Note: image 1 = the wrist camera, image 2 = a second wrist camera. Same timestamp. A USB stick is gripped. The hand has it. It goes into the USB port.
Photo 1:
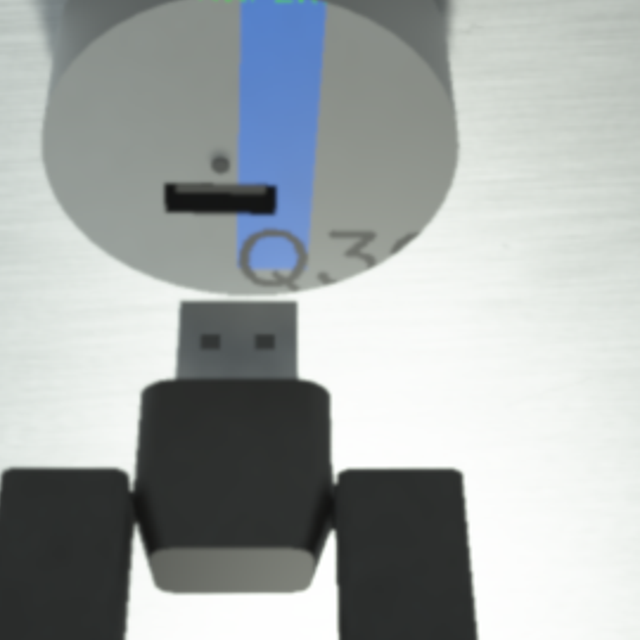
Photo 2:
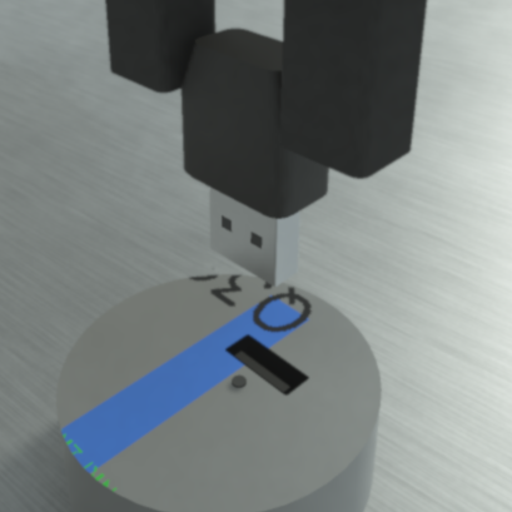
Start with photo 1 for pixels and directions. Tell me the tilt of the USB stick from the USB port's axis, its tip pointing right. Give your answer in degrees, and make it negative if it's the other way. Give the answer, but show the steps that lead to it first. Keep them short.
Tip at (239, 312)
20 mm back along its center line: (234, 477)
If it were straight, that would be at (236, 477)
The difference has a component of 1.5 px left
At about 10.83 px/mm, that's 1.5 / 10.83 = 0.1 mm
Its tail end leans asin(0.1 / 20) = 0° that way
Answer: 0
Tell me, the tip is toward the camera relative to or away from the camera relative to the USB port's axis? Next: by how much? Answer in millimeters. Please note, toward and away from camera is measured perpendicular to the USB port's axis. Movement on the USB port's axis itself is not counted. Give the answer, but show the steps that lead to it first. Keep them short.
Photo 1: tip at (239, 312), USB port at (220, 199)
Photo 2: tip at (253, 260), USB port at (266, 363)
Let g be the gap along the axis, d the offset away from photo 1's camera, and s the offset to the right in photo 1
s ≈ 2.2 mm
In photo 1 it looks 11.3 mm out along the axis: 0.71 g + 0.7 d - 0.01 s = 11.3
In photo 2 it looks -1.9 mm across the axis (right is positive): 0.7 d - 0.71 s = -1.9
Solving: g = 16.4 mm, d = -0.5 mm
Answer: toward, 0.5 mm
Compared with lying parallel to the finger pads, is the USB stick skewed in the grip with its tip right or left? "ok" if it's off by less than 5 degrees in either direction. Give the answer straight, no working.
ok
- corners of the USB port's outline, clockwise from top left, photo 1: (163, 182), (277, 184), (276, 215), (164, 213)
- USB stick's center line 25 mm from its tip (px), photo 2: (254, 87)
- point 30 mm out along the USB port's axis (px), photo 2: (268, 176)
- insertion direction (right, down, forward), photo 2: [-0.01, 0.91, 0.42]
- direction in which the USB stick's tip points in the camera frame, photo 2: [-0.01, 0.91, 0.42]
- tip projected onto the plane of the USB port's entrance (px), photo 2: (252, 356)
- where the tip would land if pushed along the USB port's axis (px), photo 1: (241, 196)
